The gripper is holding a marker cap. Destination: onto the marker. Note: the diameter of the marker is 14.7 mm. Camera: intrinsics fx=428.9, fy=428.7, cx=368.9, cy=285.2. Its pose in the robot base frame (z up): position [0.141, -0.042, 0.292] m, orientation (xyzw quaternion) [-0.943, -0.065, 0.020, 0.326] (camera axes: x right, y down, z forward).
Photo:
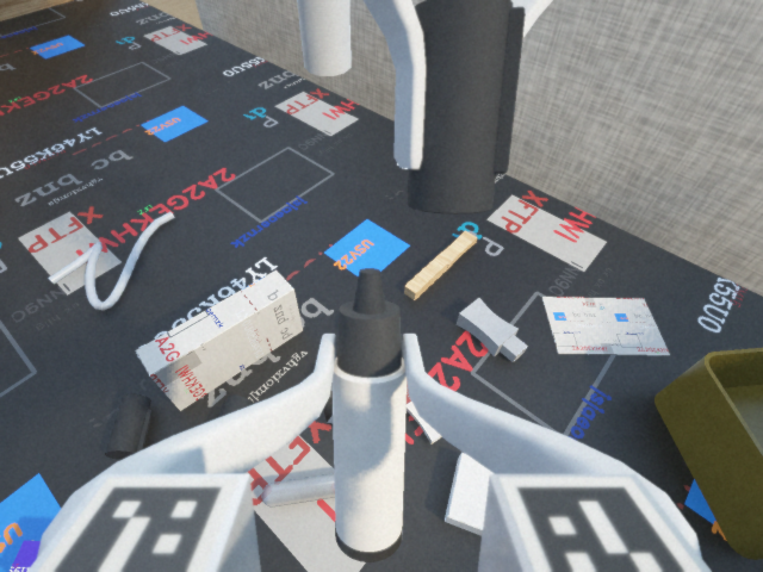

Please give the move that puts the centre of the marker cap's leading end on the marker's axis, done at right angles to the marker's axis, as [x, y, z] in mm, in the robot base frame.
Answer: [-16.5, -8.7, 4.5]
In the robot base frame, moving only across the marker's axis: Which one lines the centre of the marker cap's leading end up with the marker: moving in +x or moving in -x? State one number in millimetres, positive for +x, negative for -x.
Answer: -17
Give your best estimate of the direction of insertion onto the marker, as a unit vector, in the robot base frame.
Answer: [0.08, -0.57, -0.82]
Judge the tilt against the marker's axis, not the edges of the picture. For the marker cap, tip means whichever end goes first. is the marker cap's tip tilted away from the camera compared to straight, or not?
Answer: yes
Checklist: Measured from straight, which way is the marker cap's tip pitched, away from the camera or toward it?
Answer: The tip is pitched 4° away from the camera.
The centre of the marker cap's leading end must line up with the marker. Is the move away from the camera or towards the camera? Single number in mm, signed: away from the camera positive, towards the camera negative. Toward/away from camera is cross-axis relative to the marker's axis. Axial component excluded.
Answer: -9
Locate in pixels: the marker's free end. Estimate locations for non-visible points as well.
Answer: [369, 270]
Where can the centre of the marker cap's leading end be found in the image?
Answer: [449, 206]
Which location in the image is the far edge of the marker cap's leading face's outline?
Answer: [446, 199]
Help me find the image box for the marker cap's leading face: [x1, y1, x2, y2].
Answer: [407, 199, 492, 214]
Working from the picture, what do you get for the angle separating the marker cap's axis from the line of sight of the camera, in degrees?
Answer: 80
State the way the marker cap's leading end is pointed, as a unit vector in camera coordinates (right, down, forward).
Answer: [0.00, 0.94, 0.35]
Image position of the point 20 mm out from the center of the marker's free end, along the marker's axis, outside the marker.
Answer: [370, 173]
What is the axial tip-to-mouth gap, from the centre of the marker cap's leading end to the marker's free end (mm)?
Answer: 13
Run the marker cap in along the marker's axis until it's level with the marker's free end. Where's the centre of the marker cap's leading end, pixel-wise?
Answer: [446, 262]
